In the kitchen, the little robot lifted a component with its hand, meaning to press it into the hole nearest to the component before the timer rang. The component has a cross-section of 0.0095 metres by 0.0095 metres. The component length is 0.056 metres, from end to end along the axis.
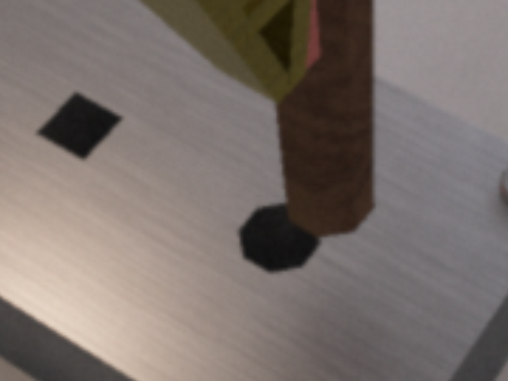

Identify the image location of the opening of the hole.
[279, 237]

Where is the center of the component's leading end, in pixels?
[329, 202]

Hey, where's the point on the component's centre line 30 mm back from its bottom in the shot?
[319, 22]

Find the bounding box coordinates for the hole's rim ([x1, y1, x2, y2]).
[238, 202, 320, 272]

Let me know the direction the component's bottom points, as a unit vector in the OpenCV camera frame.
[0.01, 0.54, 0.84]

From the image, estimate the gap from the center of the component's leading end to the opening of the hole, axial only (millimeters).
14.6 mm

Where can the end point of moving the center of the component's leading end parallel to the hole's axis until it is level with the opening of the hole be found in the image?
[333, 269]

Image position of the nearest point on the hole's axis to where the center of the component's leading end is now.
[271, 169]

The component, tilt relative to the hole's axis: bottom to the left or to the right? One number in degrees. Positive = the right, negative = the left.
0

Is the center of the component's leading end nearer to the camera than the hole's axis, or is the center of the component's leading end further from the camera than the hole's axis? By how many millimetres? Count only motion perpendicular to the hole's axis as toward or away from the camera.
nearer, 5.3 mm

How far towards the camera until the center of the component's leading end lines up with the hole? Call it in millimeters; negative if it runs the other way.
-5.3

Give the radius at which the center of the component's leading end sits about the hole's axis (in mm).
8.1 mm
